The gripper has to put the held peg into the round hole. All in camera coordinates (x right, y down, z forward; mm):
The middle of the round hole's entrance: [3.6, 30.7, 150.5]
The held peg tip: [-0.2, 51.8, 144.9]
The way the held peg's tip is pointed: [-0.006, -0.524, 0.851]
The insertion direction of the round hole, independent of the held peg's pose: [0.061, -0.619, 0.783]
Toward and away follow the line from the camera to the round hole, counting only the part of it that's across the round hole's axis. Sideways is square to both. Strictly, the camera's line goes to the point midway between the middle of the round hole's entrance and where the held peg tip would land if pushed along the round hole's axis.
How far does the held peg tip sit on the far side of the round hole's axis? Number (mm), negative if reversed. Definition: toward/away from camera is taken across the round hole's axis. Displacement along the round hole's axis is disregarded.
13.1
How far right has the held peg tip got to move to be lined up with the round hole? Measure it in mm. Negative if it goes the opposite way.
2.3
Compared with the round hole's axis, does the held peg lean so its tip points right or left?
left
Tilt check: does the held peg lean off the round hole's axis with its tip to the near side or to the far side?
far side
